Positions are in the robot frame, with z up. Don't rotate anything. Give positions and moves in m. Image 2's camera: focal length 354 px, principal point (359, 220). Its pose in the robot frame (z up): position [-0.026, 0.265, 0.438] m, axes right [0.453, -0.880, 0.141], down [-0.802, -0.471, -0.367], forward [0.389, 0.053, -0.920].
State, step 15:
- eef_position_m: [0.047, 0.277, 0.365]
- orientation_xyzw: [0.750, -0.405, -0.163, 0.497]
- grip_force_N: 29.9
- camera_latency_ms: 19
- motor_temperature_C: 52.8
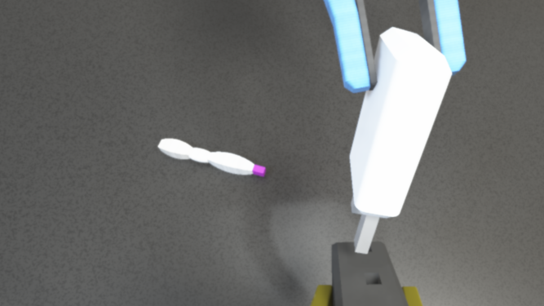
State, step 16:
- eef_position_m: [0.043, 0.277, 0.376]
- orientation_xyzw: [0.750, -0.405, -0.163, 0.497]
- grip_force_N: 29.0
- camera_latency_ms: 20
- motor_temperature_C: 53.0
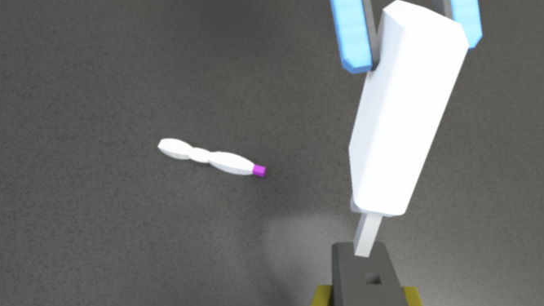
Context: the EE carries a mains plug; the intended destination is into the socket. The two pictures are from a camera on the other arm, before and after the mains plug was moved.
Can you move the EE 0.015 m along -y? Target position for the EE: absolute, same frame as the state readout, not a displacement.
[0.043, 0.262, 0.376]
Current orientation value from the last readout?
[0.750, -0.405, -0.163, 0.497]
